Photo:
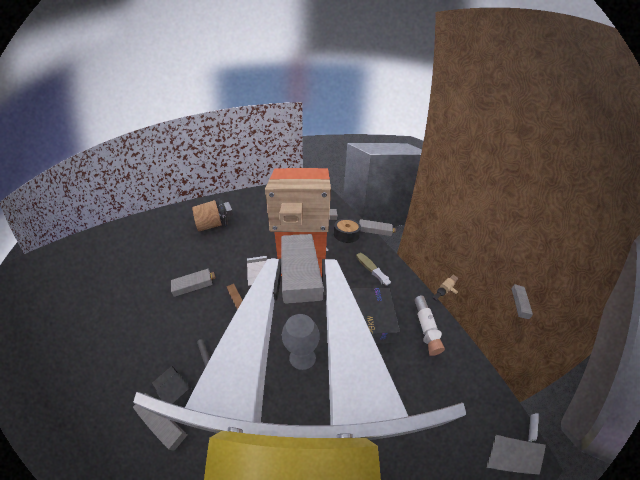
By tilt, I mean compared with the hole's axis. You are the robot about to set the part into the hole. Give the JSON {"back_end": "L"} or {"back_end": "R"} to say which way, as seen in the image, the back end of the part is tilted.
{"back_end": "R"}
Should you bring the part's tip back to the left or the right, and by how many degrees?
The right, 6°
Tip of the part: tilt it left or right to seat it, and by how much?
Right by 6°
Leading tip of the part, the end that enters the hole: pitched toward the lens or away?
Away
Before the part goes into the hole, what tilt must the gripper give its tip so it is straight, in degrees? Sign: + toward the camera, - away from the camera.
+5°
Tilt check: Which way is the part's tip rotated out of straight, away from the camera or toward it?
The tip is rotated 5° away from the camera.
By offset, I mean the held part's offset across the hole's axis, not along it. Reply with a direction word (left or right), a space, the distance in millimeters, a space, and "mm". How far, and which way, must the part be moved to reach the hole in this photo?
left 6.6 mm
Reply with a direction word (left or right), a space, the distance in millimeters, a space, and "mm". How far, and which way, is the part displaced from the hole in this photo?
right 6.6 mm
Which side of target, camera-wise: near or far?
Far.
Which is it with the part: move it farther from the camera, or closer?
Move it closer to the camera, 2.4 mm.
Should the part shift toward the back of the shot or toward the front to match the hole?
Toward the front
